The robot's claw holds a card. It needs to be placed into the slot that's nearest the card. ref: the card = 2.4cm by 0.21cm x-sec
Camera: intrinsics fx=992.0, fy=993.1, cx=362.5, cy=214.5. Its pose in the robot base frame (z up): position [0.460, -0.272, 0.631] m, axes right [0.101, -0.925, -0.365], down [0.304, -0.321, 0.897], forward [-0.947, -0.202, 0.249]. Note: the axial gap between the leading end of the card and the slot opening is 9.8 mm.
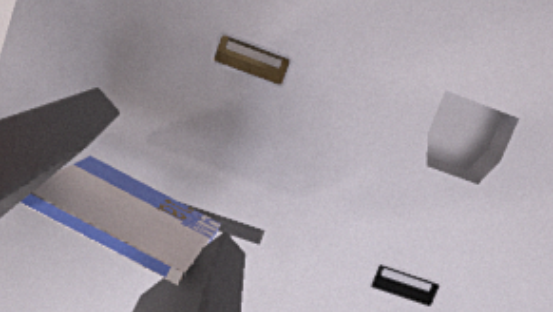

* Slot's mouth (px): [196, 215]
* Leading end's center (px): [153, 195]
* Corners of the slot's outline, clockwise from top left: [130, 185], [265, 230], [259, 245], [125, 200]
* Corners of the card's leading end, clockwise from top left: [91, 155], [221, 223], [215, 234], [85, 166]
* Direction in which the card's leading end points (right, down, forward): [0.01, -0.20, 0.98]
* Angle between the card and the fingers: 8°
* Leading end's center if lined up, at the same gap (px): [192, 233]
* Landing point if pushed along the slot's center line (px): [159, 179]
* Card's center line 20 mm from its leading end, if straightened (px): [140, 234]

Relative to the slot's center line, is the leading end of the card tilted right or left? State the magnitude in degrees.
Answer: 8° right

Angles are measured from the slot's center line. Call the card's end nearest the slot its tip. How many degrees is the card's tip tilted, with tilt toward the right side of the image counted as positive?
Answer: 8°

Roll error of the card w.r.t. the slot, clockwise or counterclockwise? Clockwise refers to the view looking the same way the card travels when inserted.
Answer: Clockwise

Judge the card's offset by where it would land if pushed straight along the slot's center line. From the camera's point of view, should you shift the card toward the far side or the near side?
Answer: The far side

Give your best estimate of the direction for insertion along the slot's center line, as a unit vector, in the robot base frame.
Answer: [-1.00, 0.00, 0.00]

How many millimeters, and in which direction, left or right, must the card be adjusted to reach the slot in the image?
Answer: 7.7 mm, right

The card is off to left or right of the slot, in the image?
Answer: Left

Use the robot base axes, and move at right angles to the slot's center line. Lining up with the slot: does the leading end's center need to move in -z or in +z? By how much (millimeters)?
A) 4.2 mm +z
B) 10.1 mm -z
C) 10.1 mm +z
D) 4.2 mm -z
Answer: A

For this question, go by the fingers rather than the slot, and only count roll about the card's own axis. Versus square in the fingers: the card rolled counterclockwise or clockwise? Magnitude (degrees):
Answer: 23° counterclockwise

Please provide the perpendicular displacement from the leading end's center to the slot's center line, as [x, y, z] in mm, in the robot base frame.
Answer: [0.0, -8.1, 4.2]

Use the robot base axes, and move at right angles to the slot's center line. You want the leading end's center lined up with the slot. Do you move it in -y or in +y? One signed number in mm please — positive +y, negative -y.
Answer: -8.1

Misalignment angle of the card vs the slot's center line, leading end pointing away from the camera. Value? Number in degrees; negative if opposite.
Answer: 4
